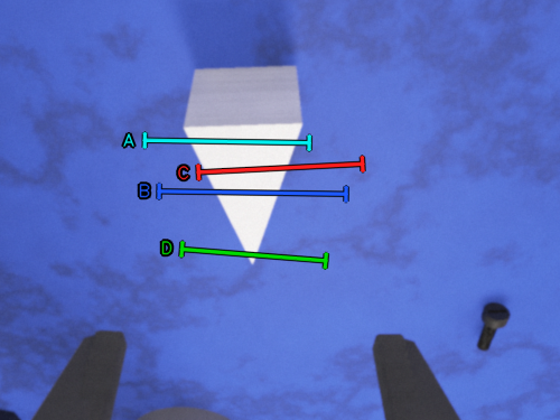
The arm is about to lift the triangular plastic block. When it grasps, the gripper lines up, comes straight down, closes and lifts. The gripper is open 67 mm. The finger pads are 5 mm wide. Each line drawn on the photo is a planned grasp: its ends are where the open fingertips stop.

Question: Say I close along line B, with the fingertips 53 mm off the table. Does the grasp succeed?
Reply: No.
